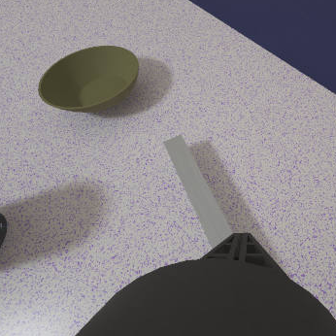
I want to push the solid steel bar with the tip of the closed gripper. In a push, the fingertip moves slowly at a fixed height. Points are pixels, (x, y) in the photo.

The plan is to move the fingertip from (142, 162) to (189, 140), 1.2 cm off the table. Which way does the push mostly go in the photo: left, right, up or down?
right

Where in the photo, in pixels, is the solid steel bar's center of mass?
(206, 207)

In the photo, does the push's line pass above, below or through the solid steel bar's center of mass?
Above it

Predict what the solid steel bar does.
It slides, and turns clockwise by about 15° (seen from above).
